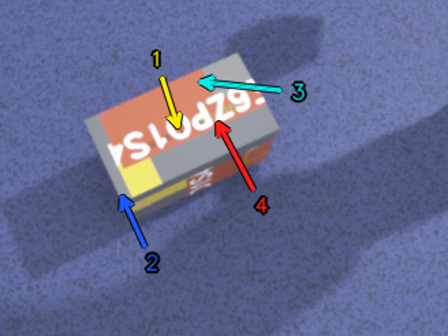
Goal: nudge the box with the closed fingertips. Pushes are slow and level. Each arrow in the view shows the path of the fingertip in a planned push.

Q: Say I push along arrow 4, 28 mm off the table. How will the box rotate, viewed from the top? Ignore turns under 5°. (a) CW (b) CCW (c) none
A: b
